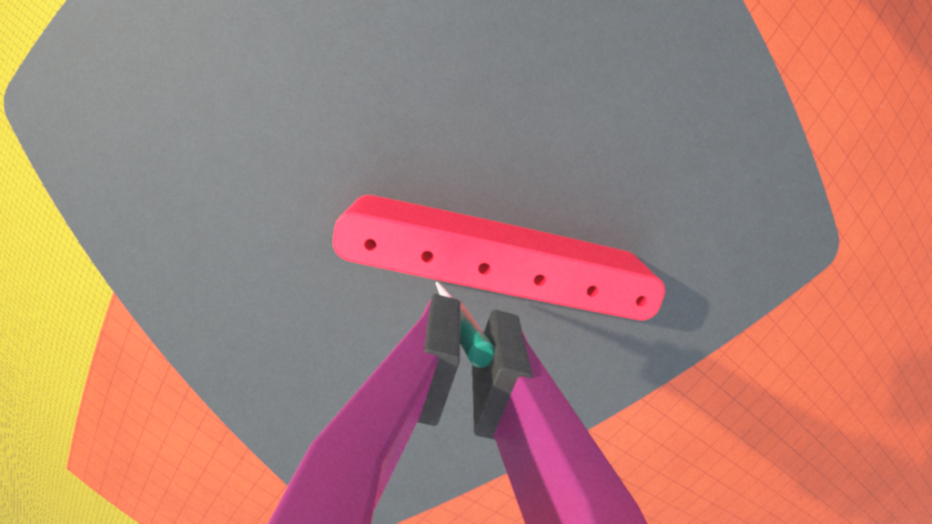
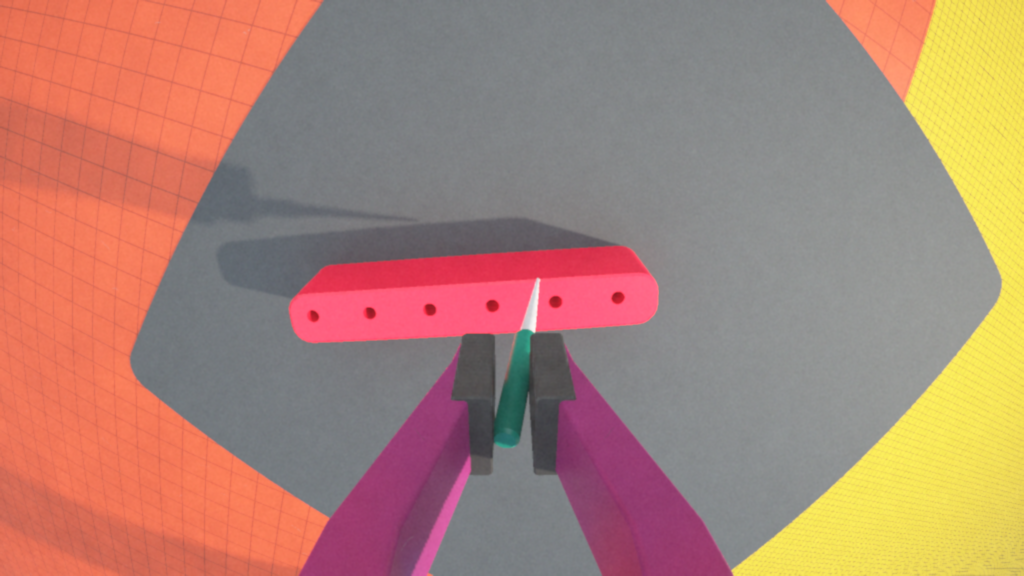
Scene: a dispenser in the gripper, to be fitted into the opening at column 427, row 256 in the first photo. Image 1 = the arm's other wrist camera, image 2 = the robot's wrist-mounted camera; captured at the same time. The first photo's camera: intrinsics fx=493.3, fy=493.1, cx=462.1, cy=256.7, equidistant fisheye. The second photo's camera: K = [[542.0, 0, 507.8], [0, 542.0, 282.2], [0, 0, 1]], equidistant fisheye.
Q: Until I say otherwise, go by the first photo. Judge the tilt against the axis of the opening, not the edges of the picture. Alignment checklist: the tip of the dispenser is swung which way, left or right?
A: left
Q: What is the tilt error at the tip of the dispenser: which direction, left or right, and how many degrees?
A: Left, 10°
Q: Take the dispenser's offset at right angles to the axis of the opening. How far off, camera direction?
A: 11.4 mm too far from the camera.
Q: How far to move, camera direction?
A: 11.4 mm toward the camera.
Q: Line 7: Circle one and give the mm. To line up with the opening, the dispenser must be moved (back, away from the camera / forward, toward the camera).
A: Forward, toward the camera, 11.4 mm
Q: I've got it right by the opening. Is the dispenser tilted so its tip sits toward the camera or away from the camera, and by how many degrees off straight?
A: Tip away from the camera, 9°
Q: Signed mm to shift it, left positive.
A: 6.4 mm
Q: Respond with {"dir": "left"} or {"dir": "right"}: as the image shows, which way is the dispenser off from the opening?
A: {"dir": "right"}
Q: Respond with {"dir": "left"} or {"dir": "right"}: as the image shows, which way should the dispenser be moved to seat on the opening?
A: {"dir": "left"}
